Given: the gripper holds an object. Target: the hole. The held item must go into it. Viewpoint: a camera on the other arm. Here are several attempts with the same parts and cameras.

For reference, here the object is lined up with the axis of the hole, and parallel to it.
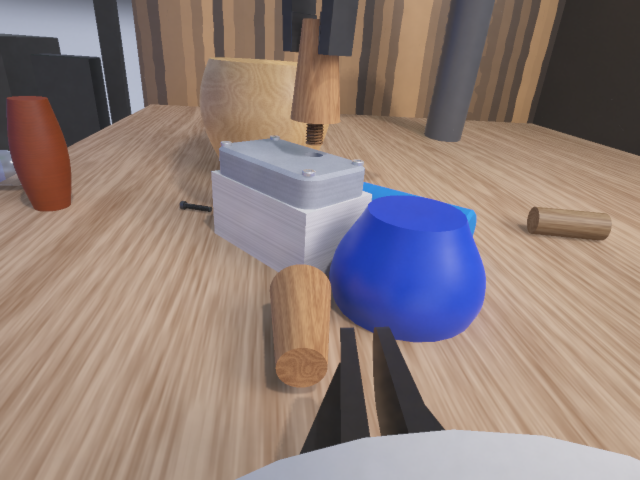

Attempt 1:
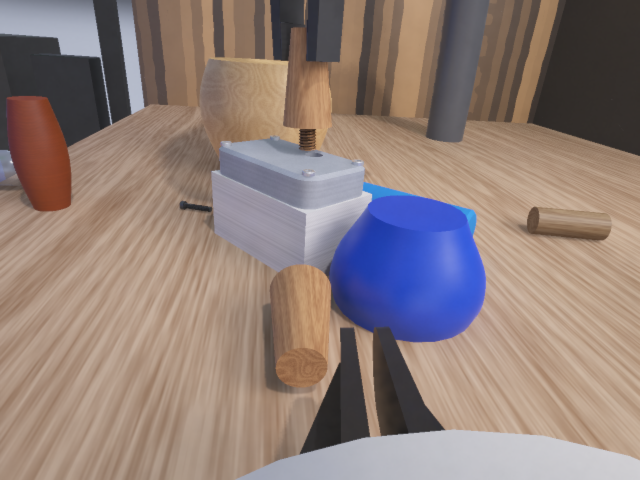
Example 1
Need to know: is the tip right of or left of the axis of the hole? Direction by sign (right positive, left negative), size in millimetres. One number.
-3.6
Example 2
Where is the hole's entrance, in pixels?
[313, 154]
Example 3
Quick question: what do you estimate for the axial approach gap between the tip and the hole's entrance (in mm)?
2.2

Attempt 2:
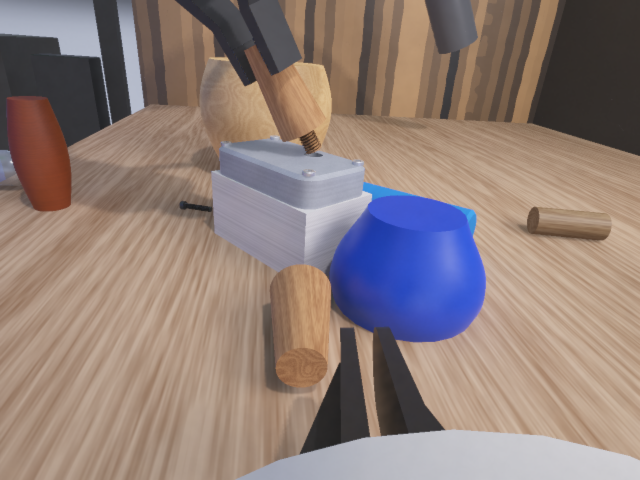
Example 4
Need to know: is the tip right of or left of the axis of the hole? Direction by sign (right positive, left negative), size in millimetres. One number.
0.3
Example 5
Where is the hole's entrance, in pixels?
[313, 154]
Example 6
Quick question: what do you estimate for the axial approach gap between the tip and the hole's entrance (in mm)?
2.4

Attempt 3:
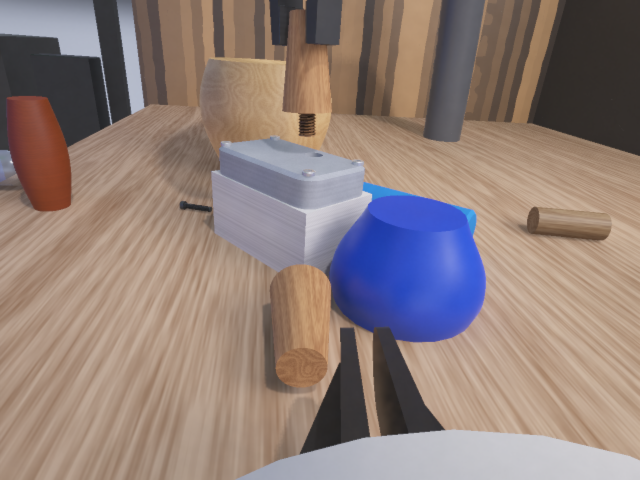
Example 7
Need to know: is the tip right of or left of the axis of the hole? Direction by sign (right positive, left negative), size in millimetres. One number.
-4.1
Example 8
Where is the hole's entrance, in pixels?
[313, 154]
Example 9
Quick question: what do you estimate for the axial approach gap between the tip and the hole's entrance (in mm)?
9.8

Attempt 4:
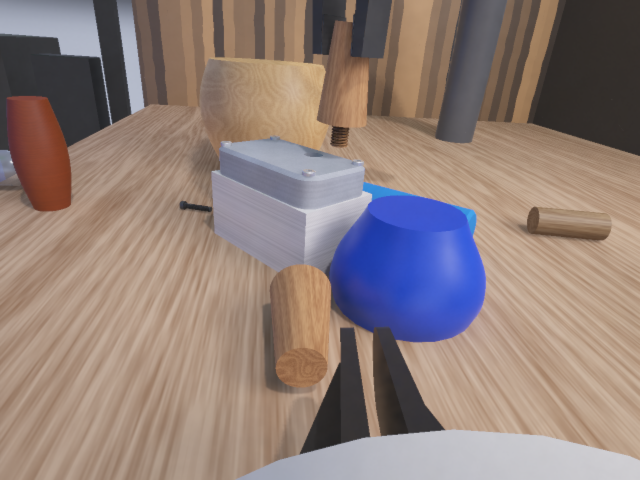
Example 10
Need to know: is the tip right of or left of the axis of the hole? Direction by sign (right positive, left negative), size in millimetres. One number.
13.7
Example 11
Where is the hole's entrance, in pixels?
[313, 154]
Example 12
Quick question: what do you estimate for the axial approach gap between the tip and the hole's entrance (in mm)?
6.2

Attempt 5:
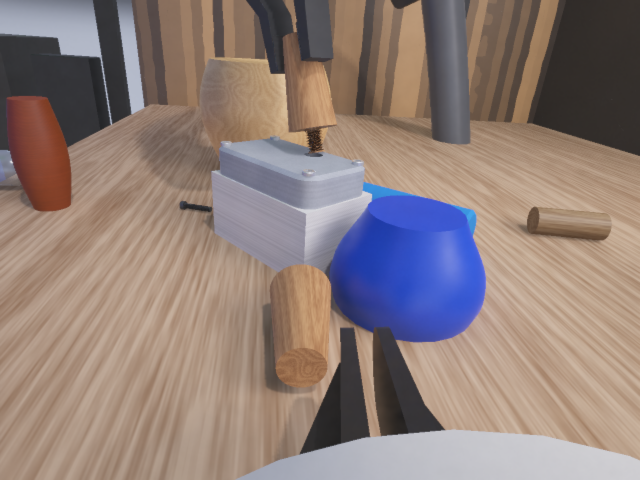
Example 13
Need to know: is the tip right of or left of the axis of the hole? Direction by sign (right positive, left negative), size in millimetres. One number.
1.6
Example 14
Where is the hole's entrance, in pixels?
[313, 154]
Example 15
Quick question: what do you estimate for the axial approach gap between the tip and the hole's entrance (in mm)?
1.5

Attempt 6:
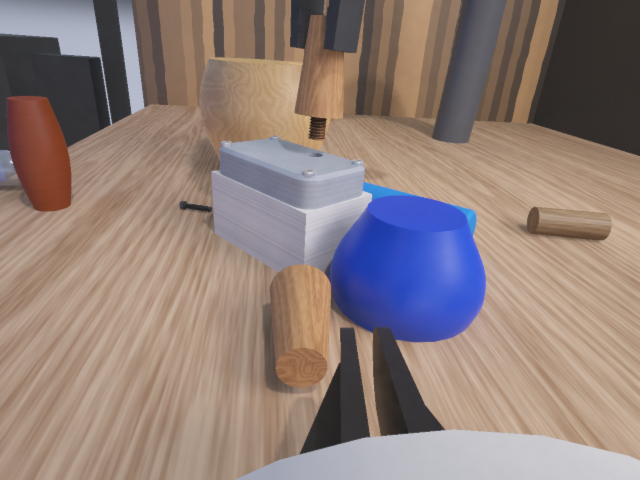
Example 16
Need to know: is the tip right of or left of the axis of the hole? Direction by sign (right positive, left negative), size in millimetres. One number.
1.2
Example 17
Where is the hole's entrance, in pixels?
[313, 154]
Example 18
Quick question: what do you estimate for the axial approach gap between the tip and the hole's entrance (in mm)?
8.0

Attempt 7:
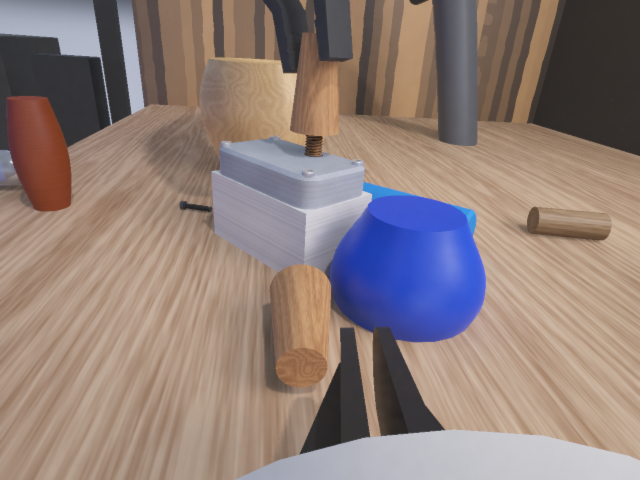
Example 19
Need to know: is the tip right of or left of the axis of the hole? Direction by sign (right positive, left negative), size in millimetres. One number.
-0.2
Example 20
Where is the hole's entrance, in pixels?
[313, 154]
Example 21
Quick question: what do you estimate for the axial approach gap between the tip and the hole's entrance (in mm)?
0.2
